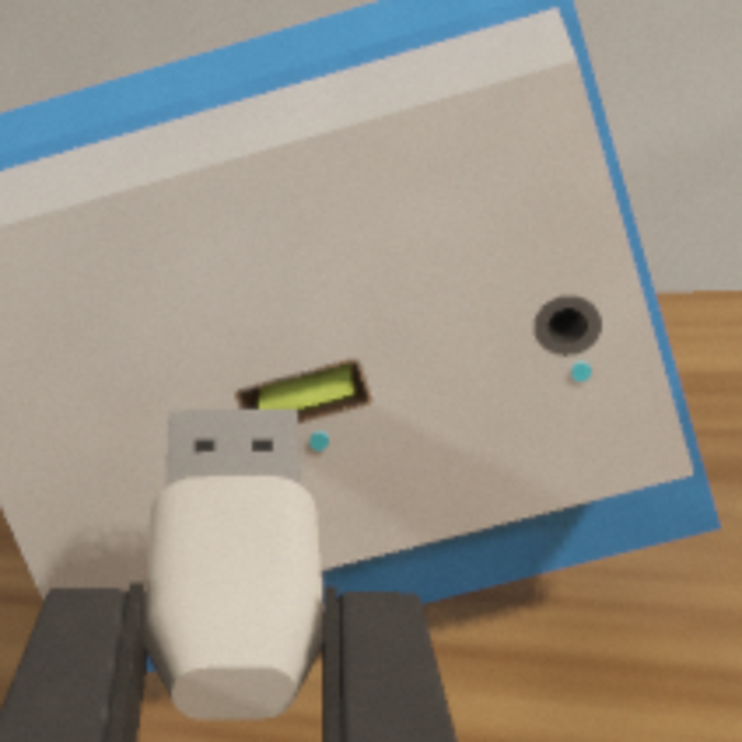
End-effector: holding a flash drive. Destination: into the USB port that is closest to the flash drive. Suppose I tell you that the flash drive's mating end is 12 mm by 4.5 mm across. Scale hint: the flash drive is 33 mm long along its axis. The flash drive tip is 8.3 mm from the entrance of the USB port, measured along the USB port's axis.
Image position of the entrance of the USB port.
[303, 396]

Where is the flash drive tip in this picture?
[233, 427]

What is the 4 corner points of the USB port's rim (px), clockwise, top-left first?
[237, 392], [355, 360], [370, 401], [252, 432]

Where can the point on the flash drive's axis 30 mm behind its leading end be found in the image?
[233, 660]

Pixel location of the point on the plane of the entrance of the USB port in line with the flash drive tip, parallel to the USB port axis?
[238, 382]

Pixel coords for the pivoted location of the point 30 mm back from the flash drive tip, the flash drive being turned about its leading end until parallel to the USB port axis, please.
[211, 635]

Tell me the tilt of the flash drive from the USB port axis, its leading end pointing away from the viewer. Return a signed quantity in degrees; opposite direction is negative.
-5

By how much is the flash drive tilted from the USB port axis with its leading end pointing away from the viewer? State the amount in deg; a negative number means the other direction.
-5

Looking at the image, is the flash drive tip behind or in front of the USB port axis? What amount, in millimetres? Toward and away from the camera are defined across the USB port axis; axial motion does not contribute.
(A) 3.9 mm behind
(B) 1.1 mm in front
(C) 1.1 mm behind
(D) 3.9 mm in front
B

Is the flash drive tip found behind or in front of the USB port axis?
in front

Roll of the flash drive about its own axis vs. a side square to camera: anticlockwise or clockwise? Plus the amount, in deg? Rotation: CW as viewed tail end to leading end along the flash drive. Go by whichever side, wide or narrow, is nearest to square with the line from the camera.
0 deg

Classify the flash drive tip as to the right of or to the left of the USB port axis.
left

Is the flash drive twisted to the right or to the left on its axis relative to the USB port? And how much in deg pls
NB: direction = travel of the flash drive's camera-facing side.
right, 18 deg

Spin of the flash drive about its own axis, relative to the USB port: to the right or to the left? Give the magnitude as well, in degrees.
right, 18 deg
